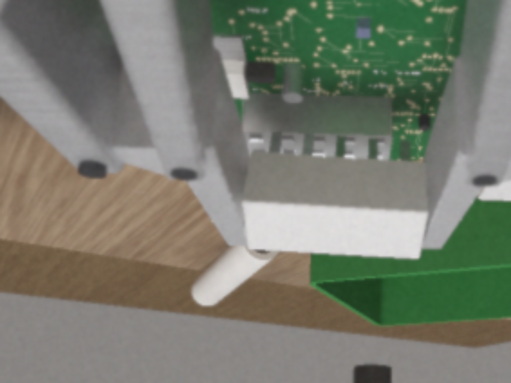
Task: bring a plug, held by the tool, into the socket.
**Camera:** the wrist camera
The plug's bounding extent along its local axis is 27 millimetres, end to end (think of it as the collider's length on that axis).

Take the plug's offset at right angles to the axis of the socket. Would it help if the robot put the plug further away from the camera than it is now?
Yes
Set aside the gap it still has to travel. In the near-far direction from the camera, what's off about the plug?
It's too near the camera.
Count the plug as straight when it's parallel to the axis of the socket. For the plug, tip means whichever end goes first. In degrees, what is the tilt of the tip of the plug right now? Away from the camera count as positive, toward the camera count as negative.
+20°
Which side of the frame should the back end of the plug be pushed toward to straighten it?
Right
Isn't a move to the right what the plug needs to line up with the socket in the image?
No
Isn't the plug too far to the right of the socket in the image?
Yes
